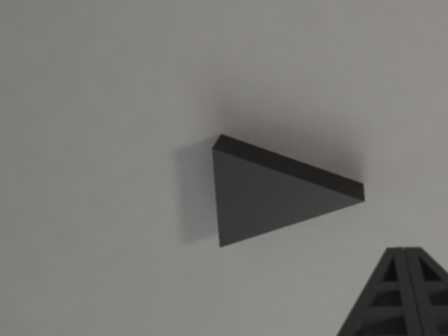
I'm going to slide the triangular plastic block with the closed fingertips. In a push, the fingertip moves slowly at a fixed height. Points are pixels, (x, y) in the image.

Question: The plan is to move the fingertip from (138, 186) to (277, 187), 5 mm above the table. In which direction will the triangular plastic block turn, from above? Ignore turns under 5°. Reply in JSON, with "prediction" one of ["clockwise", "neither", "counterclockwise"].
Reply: {"prediction": "neither"}
